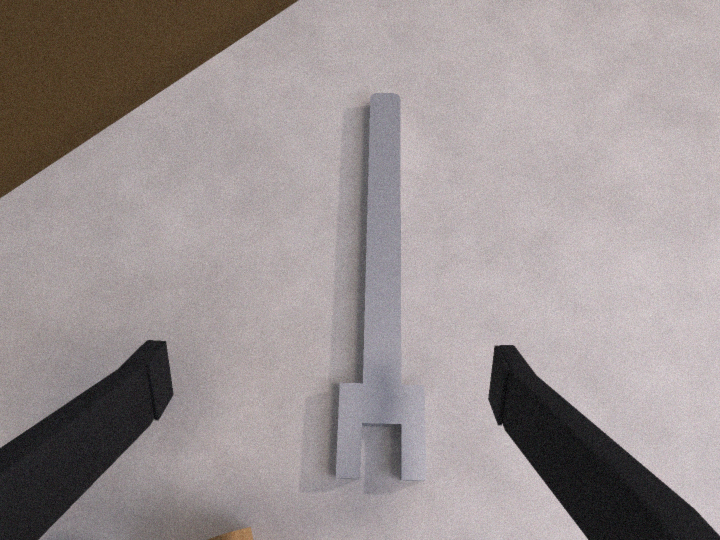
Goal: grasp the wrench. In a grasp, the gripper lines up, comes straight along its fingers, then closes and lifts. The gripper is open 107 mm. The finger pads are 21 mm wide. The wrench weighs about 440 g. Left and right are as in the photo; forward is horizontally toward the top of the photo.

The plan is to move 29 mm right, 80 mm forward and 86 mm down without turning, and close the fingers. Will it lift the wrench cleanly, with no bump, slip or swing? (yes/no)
yes

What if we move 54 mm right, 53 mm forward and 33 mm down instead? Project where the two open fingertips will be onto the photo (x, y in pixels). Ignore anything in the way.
(339, 263) and (586, 266)

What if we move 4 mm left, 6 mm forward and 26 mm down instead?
(184, 369) and (463, 372)

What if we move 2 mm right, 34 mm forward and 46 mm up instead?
(141, 209) and (523, 214)

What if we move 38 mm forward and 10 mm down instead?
(193, 275) and (475, 279)

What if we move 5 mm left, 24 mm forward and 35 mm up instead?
(123, 258) and (492, 263)

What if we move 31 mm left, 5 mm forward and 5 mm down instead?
(88, 356) and (398, 361)
